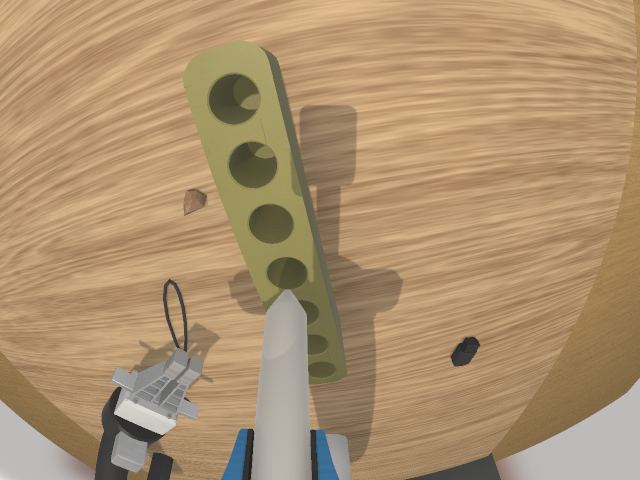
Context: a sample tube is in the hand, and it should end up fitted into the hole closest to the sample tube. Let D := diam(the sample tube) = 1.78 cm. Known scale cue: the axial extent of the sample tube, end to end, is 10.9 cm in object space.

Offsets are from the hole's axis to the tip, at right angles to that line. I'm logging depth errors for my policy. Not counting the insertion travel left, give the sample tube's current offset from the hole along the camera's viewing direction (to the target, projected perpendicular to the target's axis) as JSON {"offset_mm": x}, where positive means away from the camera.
{"offset_mm": -3}

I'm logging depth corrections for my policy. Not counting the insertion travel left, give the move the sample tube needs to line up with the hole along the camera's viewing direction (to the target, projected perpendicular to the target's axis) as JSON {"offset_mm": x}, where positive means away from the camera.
{"offset_mm": 3}
